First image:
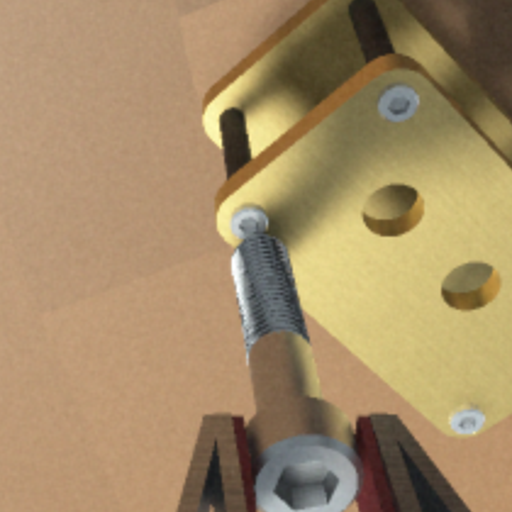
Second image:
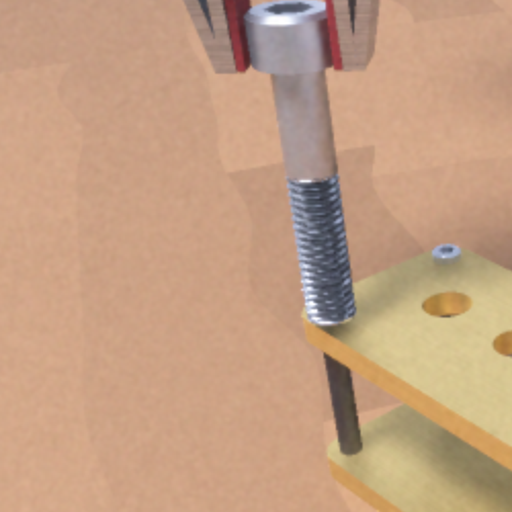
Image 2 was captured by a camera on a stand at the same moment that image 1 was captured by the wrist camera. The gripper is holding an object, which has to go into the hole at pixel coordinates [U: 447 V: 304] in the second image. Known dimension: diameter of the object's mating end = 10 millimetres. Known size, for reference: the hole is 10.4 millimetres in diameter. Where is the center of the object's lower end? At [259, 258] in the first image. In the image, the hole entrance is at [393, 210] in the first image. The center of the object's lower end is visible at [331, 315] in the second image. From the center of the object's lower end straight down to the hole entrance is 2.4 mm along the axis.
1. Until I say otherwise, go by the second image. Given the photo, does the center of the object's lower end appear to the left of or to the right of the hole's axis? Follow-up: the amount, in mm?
Left, 23.1 mm
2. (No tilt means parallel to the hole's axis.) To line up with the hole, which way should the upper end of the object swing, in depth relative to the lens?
Toward the lens
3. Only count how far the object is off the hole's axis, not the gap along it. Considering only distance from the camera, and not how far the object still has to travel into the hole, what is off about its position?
It is too close to the camera
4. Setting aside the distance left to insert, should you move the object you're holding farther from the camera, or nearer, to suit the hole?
Farther
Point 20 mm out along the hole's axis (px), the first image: [416, 279]
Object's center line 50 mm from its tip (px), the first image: [297, 441]
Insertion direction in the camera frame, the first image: [0.00, -0.61, 0.79]
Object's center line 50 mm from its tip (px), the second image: [296, 63]
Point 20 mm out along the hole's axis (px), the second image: [438, 215]
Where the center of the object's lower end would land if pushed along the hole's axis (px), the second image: [333, 326]
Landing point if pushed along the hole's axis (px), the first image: [258, 250]
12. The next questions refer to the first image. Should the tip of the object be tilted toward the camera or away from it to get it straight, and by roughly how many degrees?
Toward the camera, 4°
